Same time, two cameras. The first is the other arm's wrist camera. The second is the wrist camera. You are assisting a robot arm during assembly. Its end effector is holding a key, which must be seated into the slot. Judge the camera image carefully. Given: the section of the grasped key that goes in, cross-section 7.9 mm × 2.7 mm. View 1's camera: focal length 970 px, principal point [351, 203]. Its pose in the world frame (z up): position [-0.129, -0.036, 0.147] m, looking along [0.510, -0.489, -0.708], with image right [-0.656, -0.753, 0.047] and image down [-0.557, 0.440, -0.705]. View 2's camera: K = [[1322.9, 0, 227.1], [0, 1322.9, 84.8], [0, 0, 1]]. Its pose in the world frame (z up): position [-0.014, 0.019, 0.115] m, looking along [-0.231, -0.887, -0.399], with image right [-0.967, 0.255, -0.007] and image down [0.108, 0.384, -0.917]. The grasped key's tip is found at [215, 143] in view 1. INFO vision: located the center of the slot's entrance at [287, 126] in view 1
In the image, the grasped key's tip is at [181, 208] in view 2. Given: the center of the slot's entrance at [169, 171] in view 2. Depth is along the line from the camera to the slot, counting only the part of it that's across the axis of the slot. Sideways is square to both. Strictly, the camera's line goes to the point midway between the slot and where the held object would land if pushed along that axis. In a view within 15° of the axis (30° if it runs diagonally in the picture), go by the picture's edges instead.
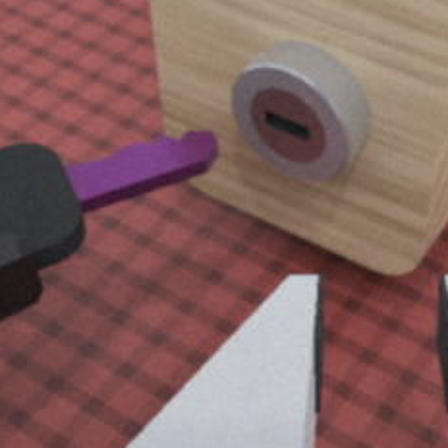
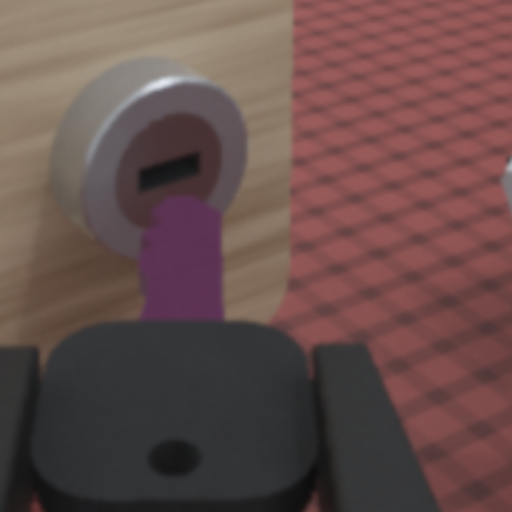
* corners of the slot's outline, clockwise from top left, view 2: [137, 169], [200, 150], [200, 174], [138, 193]

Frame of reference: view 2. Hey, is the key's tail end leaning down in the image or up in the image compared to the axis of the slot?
down

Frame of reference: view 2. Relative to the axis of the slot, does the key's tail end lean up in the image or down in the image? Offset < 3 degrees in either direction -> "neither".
down
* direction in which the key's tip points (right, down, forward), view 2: [-0.02, -0.43, 0.90]
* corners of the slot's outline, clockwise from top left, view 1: [265, 109], [310, 128], [309, 142], [265, 124]
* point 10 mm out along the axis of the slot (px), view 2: [220, 208]
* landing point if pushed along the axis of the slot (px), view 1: [257, 102]
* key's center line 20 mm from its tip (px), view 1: [82, 186]
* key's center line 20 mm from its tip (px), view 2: [178, 327]
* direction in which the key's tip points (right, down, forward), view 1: [0.89, -0.32, 0.33]
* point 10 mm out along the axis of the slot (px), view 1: [251, 163]

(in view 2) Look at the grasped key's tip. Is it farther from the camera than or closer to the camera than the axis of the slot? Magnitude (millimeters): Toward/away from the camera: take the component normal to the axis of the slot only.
5 mm closer

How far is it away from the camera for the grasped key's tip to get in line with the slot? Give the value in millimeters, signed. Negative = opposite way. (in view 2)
5
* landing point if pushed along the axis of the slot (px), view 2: [125, 166]

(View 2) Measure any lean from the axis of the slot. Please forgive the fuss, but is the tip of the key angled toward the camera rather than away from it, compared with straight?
No

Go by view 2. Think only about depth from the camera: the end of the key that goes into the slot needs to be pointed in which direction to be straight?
Toward the camera
